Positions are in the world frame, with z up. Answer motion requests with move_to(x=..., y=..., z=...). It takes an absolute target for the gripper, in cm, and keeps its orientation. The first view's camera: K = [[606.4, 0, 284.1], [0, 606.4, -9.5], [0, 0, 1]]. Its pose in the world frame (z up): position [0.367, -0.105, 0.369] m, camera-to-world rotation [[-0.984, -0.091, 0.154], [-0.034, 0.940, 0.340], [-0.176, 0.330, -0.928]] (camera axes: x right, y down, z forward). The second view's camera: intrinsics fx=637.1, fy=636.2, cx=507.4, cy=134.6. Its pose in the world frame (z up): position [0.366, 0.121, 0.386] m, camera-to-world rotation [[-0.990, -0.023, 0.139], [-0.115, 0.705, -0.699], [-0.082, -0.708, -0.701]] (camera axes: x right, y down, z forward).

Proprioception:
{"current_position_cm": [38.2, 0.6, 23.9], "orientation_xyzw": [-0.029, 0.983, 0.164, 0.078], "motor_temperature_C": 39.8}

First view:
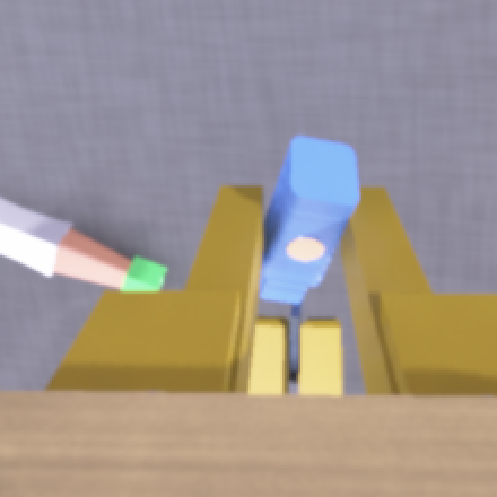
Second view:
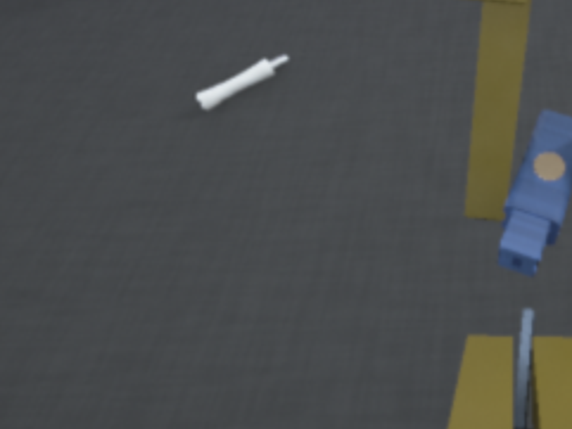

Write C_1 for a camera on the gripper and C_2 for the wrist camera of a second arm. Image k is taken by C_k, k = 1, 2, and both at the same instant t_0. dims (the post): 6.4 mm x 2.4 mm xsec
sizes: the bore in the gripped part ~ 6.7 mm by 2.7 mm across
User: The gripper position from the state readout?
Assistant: [38.2, 0.6, 23.9]
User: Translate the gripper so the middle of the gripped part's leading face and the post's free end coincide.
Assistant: move_to(x=37.8, y=1.9, z=23.6)
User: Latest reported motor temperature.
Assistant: 39.8 C
